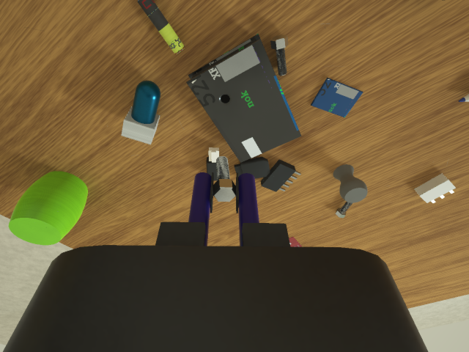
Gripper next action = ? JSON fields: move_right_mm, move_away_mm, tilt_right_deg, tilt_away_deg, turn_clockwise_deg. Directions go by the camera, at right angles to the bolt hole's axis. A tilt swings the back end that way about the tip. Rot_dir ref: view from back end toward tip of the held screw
{"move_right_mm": 2.8, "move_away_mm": -1.1, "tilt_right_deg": -4, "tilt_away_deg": -3, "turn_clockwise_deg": 0}
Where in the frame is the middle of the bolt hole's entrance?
(225, 99)
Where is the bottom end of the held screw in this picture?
(221, 160)
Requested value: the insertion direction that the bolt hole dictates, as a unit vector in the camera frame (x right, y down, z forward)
[-0.03, -0.67, 0.74]
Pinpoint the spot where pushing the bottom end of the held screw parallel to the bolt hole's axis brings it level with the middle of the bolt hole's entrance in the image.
(222, 100)
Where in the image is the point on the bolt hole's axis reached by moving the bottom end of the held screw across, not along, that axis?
(226, 158)
